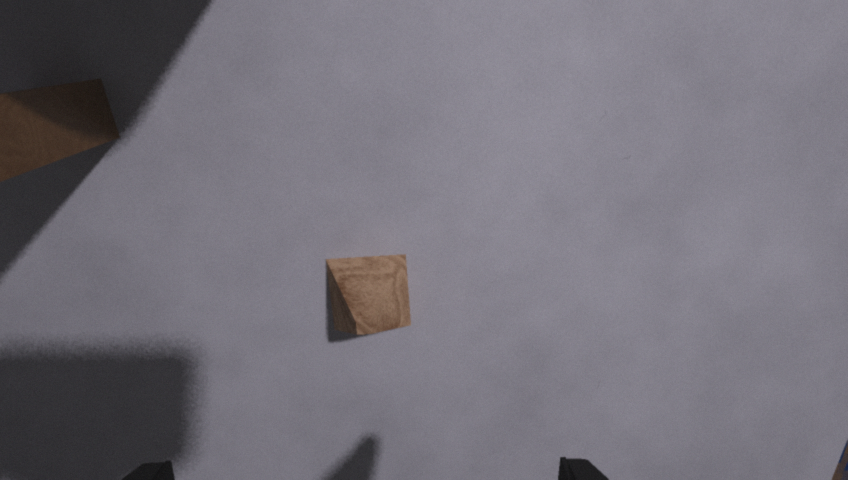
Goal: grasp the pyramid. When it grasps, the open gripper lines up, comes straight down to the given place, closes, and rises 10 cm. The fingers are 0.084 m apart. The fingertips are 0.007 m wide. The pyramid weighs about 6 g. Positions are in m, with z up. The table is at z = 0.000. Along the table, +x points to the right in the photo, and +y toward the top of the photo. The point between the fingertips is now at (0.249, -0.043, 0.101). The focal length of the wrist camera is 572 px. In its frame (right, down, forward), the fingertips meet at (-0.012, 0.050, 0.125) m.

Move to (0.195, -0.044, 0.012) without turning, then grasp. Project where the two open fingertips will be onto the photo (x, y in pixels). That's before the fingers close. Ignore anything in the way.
(119, 298) and (352, 297)

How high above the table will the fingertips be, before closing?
0.012 m

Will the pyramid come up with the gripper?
No

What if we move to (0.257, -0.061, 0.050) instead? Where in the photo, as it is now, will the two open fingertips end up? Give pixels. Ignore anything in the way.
(270, 401) and (538, 399)

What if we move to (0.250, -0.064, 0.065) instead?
(233, 441) and (524, 439)

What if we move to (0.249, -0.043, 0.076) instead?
(210, 404) and (536, 401)

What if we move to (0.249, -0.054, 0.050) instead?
(244, 380) and (516, 378)
